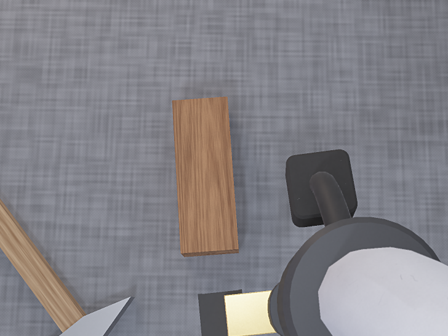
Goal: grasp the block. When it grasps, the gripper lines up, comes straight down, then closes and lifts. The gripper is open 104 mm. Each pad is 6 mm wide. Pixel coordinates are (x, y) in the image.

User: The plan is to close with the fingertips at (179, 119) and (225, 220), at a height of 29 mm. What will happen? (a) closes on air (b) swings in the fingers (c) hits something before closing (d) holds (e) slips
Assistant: c
